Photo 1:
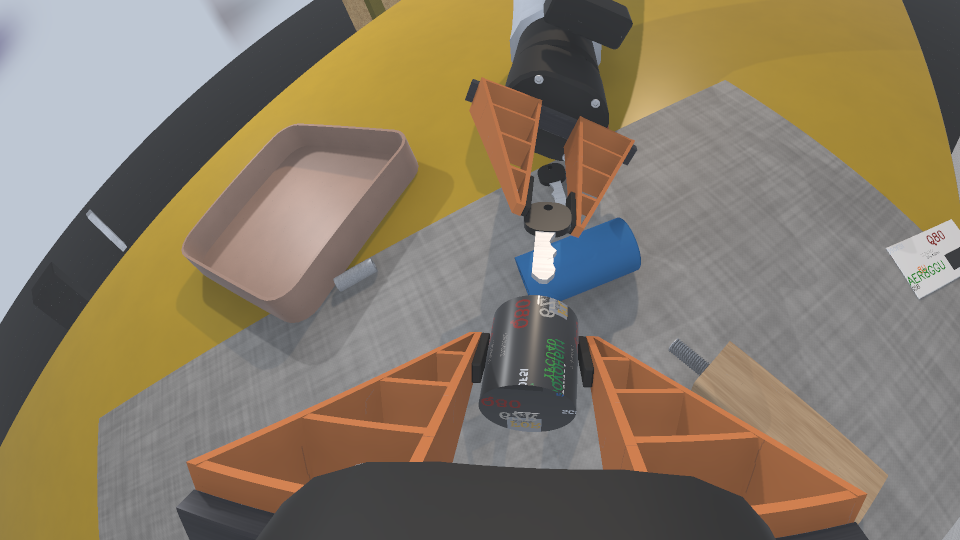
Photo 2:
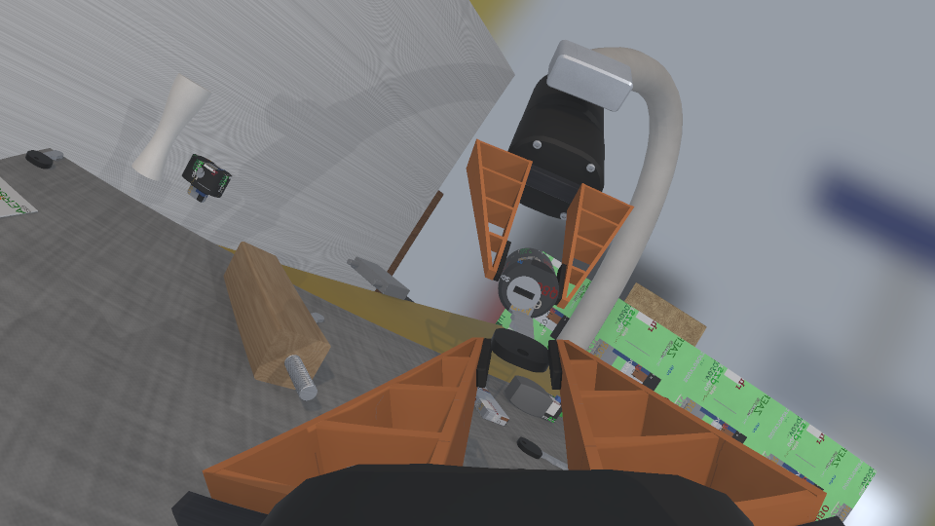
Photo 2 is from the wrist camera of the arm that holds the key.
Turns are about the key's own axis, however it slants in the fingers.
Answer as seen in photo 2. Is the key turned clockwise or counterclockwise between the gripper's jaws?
clockwise
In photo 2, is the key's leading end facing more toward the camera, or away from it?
away
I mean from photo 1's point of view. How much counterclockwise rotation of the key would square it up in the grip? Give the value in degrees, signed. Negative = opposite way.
-22
